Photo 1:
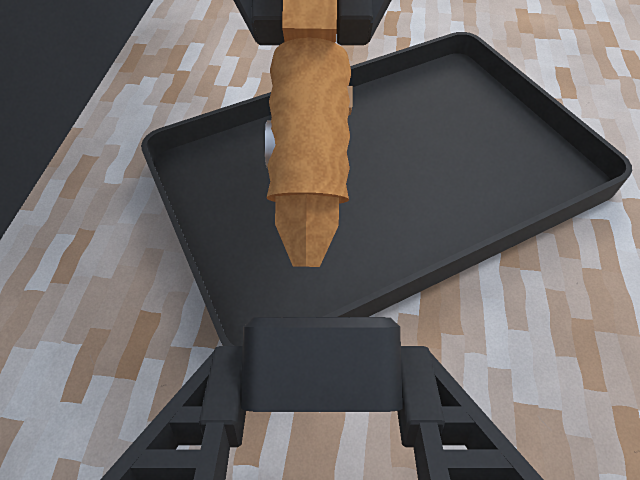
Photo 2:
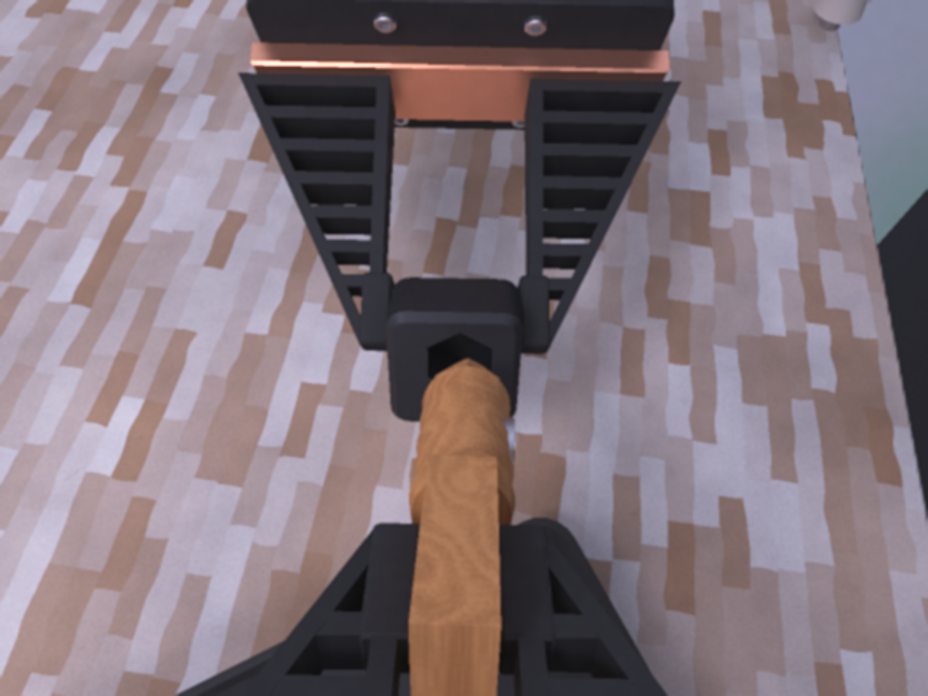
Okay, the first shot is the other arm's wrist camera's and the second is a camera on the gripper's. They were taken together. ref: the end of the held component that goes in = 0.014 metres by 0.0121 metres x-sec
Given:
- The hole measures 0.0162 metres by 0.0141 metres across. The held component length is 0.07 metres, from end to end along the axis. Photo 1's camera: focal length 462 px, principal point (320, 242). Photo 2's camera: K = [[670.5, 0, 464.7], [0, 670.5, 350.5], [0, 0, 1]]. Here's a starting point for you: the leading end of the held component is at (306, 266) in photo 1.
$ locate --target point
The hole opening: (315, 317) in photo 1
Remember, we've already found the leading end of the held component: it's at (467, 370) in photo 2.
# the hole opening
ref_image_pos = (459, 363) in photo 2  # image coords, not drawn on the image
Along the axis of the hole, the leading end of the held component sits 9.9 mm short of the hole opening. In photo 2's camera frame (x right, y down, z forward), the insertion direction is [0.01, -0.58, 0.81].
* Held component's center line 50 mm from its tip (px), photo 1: (311, 18)
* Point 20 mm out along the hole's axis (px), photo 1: (315, 221)
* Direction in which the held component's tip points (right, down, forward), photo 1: [-0.02, 1.00, -0.05]
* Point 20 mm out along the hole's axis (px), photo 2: (458, 424)
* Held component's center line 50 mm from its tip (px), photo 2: (459, 558)
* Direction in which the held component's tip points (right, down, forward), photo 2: [0.03, -0.49, 0.87]
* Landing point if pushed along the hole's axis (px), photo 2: (468, 342)
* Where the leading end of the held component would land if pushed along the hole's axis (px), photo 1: (306, 317)
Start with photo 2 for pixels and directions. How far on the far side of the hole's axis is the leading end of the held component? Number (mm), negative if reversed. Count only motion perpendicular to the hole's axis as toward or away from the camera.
-5.5
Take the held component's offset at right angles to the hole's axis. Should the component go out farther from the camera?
Yes
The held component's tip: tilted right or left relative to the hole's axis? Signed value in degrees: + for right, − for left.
1
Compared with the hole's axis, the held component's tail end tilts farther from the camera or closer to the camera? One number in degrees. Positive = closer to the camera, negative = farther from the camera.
6
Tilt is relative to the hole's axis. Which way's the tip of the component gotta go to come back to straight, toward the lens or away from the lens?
Toward
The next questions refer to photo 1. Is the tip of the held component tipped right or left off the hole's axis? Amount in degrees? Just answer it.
Left, 1°
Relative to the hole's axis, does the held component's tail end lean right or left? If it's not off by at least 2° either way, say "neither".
neither
